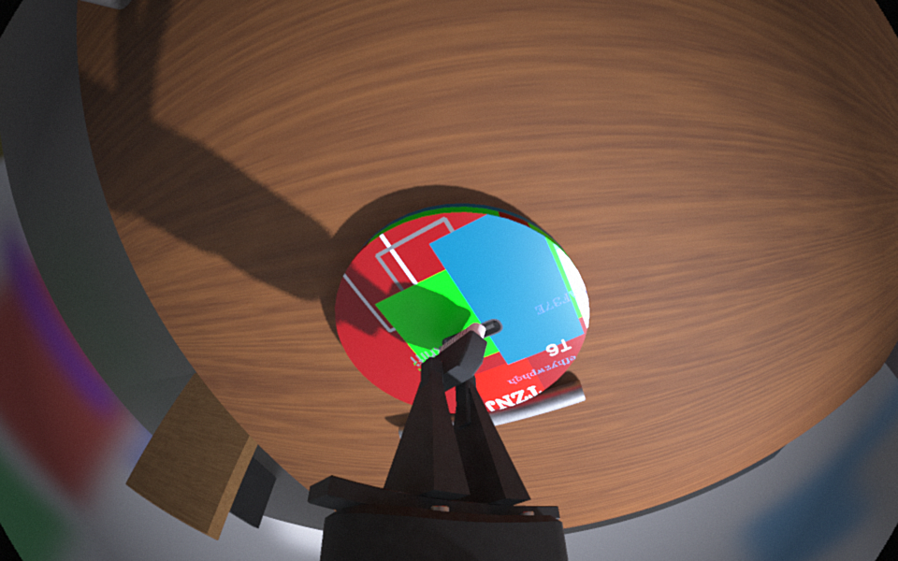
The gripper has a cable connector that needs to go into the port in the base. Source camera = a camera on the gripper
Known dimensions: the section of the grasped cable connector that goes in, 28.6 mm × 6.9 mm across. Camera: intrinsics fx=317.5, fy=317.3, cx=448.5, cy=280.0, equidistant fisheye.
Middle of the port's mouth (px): [471, 335]
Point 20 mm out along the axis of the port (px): [472, 366]
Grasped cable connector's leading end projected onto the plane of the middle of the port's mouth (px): [462, 334]
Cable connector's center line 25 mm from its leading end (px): [447, 381]
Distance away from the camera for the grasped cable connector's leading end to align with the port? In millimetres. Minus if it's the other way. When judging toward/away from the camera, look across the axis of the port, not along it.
0.7
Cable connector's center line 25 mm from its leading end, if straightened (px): [461, 379]
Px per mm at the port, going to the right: 2.1
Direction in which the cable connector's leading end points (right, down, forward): [0.27, -0.57, 0.78]
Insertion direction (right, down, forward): [0.04, -0.51, 0.86]
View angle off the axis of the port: 41°
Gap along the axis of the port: 3.3 mm
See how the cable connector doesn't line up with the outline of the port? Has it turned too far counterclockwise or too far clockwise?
counterclockwise
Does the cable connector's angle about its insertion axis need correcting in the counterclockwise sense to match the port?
No.
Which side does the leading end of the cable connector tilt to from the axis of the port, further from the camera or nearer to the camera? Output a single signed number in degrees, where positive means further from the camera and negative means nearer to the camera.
-5
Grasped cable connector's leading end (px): [462, 339]
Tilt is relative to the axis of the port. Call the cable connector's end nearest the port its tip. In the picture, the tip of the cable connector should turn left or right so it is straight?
left
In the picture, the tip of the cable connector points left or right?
right
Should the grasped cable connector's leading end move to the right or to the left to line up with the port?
Right
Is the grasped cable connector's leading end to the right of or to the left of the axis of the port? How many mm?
Left, 4.5 mm
